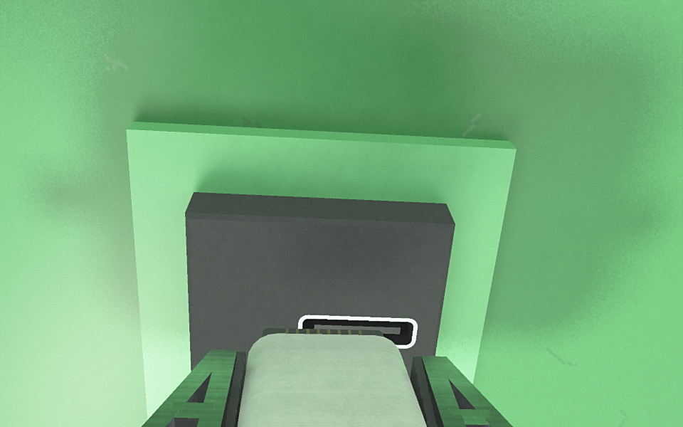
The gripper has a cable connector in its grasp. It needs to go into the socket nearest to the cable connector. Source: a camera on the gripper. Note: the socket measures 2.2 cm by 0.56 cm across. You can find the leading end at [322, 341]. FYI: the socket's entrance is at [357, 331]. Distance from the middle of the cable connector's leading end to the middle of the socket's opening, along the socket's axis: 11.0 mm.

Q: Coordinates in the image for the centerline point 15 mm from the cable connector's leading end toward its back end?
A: [326, 381]
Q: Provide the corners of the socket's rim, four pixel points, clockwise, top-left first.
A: [302, 317], [414, 321], [411, 345], [301, 341]
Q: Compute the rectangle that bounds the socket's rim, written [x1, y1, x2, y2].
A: [301, 317, 414, 345]
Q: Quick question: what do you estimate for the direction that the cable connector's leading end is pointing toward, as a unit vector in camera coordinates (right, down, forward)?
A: [-0.07, -0.23, 0.97]
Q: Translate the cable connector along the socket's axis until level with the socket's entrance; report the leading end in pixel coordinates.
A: [322, 307]
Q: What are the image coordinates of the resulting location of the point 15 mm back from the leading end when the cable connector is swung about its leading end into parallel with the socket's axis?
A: [323, 398]
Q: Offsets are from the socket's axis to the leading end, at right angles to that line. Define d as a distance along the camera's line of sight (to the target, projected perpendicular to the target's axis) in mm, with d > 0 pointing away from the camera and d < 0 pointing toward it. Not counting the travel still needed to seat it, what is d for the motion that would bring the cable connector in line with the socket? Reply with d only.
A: 6
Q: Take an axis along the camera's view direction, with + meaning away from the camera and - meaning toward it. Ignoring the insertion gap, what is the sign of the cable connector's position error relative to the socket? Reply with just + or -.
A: -
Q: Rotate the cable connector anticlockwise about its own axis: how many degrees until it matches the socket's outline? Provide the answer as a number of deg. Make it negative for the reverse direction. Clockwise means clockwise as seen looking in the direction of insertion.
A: -0.1
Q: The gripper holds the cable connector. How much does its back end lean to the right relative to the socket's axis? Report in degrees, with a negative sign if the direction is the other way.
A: +2.6
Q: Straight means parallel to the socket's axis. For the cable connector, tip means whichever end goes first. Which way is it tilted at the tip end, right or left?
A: left
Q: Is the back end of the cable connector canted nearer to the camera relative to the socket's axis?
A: Yes
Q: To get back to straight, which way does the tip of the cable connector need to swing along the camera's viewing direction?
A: Toward the camera
